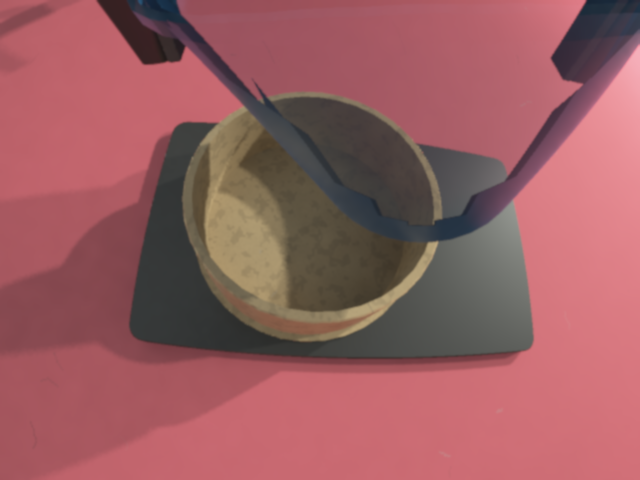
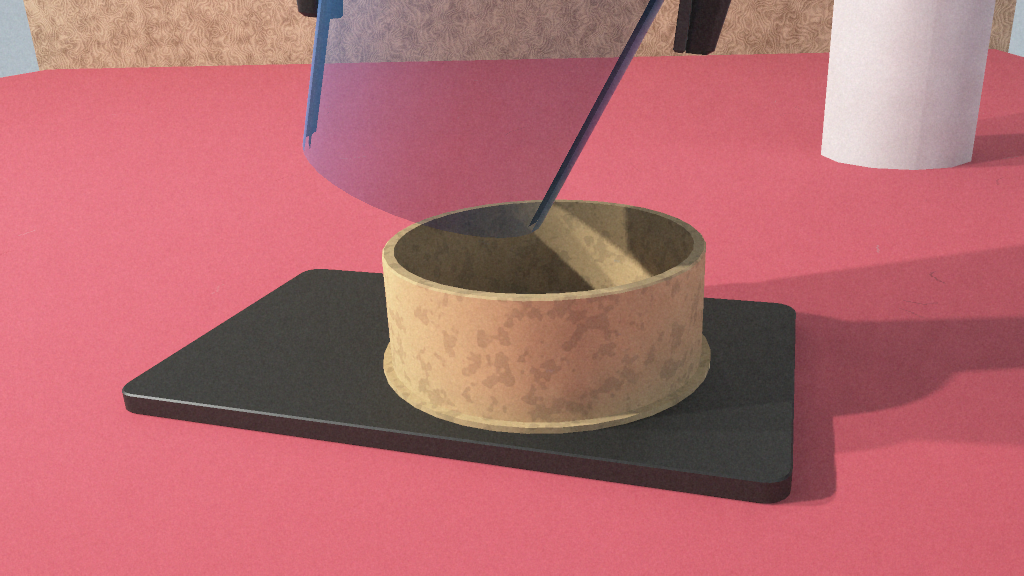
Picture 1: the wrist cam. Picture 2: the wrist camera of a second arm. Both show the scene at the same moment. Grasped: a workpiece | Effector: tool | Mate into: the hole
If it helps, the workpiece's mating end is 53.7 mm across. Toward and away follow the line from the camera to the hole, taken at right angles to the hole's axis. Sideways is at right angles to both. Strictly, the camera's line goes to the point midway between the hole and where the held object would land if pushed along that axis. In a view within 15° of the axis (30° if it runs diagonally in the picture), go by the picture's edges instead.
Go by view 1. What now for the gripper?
Tilt the workpiece's upper end 19.4° right and 10.6° away from the camera, pivoting on its bottom. Shift the workpiece 19 mm left and 16 mm toward the camera. Then guide it straight in.
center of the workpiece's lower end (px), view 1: (419, 140)
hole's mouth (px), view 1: (317, 186)
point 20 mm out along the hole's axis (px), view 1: (328, 139)
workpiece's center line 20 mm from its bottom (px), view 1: (417, 85)
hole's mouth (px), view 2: (542, 240)
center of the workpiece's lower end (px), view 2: (426, 177)
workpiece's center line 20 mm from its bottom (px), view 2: (454, 90)
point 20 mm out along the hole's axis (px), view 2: (540, 151)
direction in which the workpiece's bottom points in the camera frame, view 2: [-0.33, 0.85, 0.40]
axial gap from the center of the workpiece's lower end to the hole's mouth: 15 mm
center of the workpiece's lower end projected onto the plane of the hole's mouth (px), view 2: (431, 244)
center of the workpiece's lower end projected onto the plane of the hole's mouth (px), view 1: (400, 172)
